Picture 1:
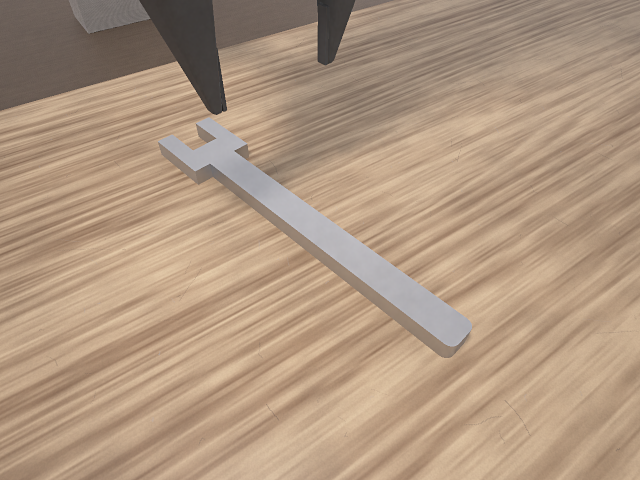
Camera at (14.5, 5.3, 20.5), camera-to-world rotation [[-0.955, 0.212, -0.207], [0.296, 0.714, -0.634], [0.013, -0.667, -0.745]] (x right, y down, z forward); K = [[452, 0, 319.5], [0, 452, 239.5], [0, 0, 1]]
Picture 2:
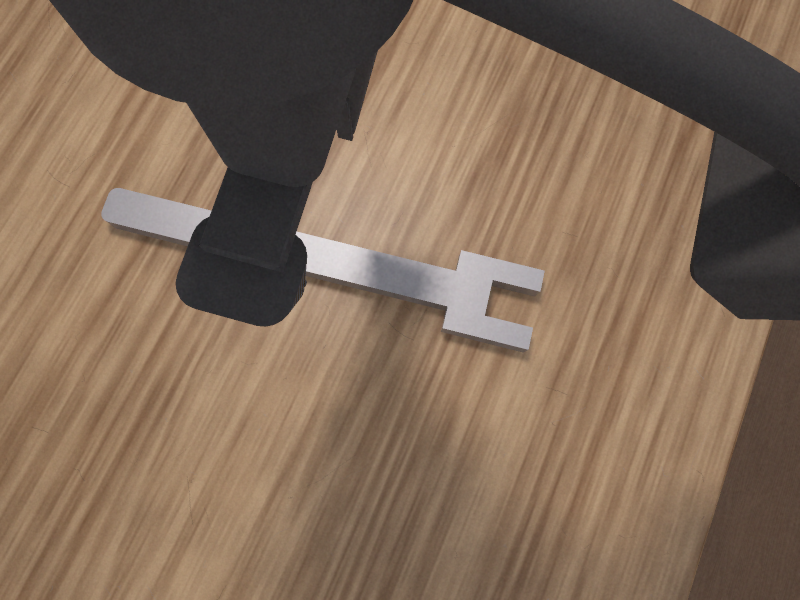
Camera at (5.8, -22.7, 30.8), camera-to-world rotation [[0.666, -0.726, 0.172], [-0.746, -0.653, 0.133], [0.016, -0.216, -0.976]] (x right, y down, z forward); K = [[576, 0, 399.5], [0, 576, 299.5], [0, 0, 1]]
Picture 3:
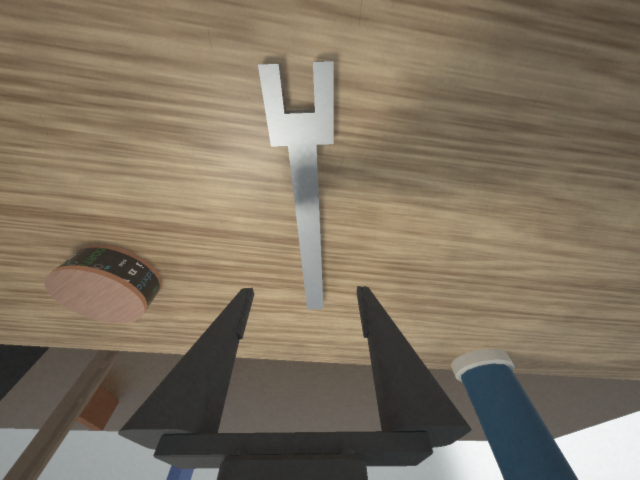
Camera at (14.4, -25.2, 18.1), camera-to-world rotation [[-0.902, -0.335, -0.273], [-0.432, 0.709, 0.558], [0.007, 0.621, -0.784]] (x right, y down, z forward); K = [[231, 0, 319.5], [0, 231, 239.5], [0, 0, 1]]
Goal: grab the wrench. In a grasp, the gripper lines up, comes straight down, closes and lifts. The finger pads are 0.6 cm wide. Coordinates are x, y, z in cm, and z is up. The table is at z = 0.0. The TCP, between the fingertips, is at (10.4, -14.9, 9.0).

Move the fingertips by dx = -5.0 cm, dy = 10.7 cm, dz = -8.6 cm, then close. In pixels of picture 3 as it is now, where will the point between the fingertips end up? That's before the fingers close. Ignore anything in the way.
(310, 297)

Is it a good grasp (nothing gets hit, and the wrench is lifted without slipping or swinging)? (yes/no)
no

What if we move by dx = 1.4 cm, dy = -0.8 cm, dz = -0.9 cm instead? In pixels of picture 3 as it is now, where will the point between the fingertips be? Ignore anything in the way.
(289, 262)

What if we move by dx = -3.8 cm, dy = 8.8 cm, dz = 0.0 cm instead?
(305, 362)

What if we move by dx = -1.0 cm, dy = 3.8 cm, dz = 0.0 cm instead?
(297, 325)

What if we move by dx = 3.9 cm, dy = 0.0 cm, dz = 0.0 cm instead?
(240, 270)

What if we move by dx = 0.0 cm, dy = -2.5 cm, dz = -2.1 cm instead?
(322, 239)

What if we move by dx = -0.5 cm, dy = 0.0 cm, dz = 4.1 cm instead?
(310, 362)

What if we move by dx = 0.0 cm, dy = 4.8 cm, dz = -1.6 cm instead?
(281, 309)

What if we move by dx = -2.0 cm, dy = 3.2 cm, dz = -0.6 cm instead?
(313, 316)
